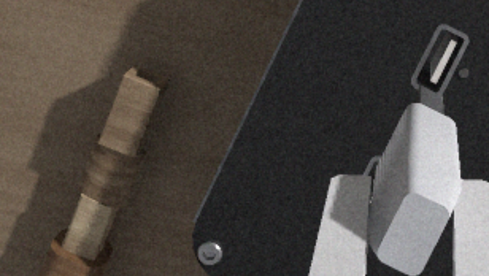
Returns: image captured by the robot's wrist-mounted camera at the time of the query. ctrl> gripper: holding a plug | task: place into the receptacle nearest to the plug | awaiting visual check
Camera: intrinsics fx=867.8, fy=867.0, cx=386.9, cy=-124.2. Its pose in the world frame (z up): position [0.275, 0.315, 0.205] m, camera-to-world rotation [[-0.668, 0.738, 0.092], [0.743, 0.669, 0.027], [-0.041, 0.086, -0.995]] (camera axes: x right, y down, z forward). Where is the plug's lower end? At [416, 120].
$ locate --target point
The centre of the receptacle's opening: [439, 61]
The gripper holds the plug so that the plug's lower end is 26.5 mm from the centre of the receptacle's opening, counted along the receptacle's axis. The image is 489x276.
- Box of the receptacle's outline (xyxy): [414, 27, 465, 93]
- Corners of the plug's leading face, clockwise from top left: [420, 84], [443, 96], [413, 156], [389, 144]
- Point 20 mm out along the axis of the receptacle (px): [441, 94]
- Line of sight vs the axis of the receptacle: 17.0°
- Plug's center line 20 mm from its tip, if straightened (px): [415, 169]
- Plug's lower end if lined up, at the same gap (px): [442, 106]
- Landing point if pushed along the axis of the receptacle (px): [417, 72]
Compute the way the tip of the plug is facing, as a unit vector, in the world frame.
[0.00, 0.00, -1.00]
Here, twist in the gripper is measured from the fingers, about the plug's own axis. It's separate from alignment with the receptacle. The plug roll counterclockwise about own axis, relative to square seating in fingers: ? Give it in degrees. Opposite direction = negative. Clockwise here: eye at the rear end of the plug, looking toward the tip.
-24.4
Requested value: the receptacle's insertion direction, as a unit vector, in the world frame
[0.00, 0.00, -1.00]
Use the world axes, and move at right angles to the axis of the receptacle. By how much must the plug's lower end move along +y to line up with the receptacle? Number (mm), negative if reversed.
+2
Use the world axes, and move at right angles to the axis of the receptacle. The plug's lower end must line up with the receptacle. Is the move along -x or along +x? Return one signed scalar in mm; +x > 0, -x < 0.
-5
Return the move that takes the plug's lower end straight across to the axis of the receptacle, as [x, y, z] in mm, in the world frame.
[-4.9, 1.6, 0.0]
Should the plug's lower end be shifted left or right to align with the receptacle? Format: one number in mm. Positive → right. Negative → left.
+5
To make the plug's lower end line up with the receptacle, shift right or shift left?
Right
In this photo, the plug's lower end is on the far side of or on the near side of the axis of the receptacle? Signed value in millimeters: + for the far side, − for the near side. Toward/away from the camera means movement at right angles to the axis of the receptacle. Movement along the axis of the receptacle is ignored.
+2
